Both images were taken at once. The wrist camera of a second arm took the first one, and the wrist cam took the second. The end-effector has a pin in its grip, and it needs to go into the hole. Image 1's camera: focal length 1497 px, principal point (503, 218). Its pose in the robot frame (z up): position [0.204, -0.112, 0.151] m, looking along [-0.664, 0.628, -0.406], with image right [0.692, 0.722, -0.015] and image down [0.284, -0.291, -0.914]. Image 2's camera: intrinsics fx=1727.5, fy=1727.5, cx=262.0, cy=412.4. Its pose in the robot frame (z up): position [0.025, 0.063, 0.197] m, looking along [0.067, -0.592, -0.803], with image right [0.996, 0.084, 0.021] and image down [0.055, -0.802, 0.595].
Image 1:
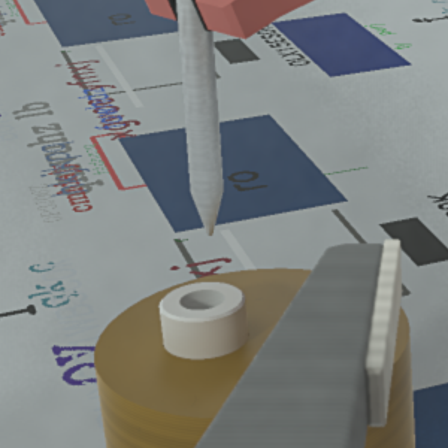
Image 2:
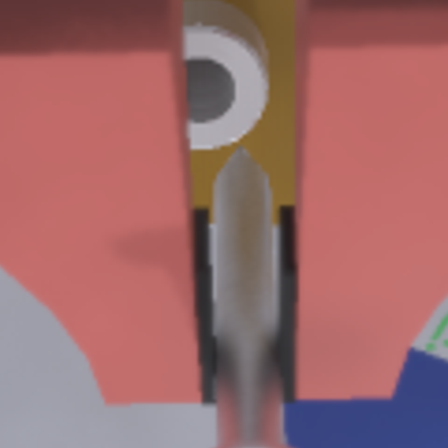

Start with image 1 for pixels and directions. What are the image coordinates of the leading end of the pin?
(210, 235)

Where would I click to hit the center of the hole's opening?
(202, 299)

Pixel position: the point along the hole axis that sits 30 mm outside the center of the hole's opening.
(181, 109)

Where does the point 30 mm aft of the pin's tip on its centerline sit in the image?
(196, 32)

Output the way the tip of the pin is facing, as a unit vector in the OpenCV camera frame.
[-0.01, 0.92, 0.38]

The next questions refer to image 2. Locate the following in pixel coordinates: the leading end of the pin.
(240, 149)

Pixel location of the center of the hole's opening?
(200, 90)

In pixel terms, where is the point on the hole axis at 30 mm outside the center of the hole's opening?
(197, 260)

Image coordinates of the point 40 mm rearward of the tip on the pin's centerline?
(249, 408)

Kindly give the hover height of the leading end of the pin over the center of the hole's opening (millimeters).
11.6 mm

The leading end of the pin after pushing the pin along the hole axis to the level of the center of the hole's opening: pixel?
(239, 90)

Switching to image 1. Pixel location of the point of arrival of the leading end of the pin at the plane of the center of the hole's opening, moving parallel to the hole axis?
(217, 307)

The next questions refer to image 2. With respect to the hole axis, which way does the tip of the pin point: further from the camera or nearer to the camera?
further

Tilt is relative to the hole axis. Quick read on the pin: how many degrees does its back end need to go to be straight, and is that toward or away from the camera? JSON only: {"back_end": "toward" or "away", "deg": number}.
{"back_end": "away", "deg": 2}

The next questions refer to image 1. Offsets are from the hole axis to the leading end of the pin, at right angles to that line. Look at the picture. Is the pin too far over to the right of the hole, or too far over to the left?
right

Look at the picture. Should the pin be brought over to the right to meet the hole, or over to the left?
left
